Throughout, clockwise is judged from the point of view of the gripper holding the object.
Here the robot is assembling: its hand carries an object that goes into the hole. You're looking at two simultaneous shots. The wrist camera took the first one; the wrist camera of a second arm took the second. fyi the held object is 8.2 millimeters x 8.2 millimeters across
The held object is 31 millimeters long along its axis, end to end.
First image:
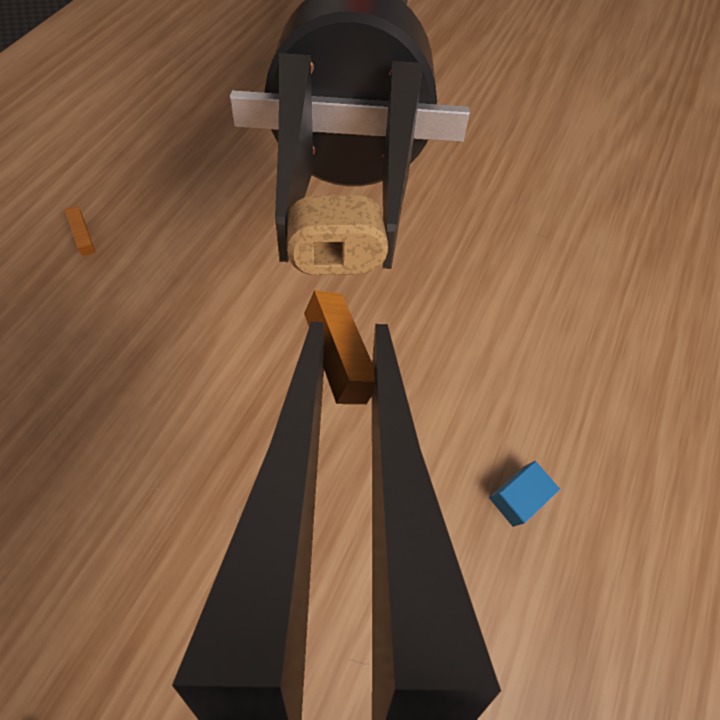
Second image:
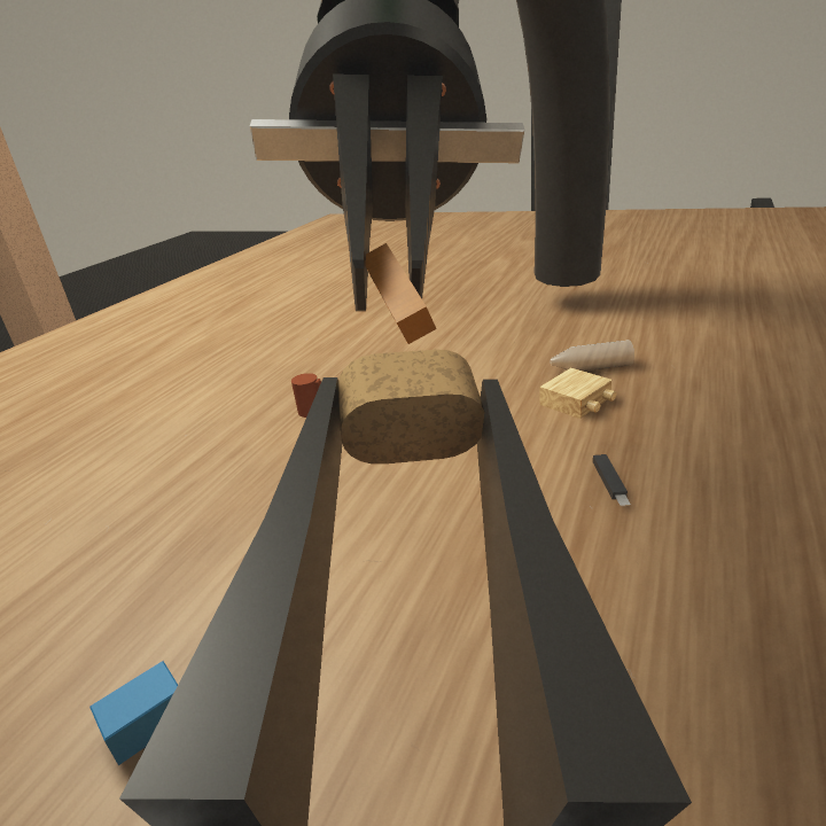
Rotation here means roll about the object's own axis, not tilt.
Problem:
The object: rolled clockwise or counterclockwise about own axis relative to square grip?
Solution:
clockwise
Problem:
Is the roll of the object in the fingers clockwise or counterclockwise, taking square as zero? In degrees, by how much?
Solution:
clockwise, 22°
